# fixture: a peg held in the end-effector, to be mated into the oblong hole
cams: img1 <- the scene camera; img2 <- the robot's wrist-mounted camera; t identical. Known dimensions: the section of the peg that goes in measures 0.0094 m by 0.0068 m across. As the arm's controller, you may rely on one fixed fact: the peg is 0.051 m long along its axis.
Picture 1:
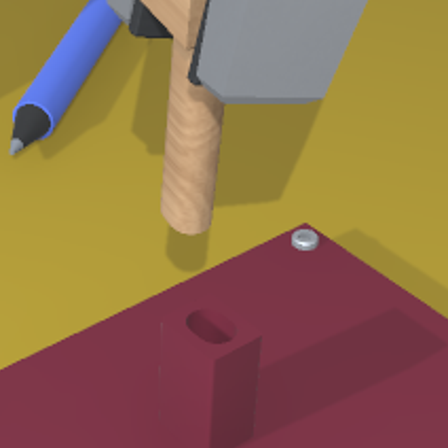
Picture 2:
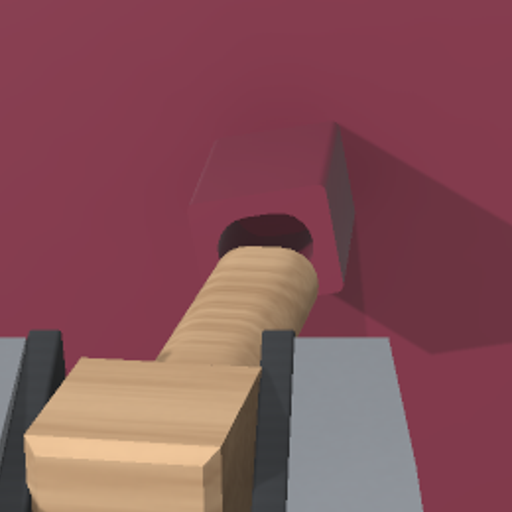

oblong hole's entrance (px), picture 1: (211, 326)
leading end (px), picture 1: (185, 215)
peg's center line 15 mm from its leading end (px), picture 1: (193, 137)
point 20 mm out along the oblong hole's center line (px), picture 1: (216, 228)
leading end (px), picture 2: (266, 283)
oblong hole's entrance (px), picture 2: (265, 248)
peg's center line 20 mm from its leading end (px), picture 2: (219, 366)
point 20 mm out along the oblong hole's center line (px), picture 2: (245, 320)
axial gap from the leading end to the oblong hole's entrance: 22.6 mm
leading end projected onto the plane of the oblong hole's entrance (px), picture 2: (286, 205)
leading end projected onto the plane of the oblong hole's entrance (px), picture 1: (181, 326)
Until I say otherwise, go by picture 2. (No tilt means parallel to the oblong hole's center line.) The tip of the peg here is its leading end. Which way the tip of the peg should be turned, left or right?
It should be turned to the left.
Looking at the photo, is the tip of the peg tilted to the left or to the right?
To the right.
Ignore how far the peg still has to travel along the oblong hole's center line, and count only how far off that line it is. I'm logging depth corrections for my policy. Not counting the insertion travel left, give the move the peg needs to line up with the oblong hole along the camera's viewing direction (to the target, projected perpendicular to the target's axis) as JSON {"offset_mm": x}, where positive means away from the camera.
{"offset_mm": 4.9}
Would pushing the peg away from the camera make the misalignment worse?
No
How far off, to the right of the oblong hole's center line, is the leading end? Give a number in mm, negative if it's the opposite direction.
0.9
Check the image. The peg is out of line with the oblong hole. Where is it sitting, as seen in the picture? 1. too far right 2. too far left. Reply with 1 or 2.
1
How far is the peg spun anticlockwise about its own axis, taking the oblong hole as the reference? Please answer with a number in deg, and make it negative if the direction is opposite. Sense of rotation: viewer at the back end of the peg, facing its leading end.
-10
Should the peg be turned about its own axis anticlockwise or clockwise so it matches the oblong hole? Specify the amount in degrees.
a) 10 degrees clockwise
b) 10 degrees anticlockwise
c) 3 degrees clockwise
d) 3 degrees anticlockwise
b
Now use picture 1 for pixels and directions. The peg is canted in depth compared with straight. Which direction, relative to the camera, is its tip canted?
Away from the camera
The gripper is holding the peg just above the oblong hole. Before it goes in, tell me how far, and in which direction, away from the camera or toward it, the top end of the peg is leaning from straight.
5 degrees, toward the camera
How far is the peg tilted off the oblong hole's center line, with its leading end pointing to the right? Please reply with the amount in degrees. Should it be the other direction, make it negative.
-3
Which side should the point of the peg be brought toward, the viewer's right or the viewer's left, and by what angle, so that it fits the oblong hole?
The viewer's right, 3°
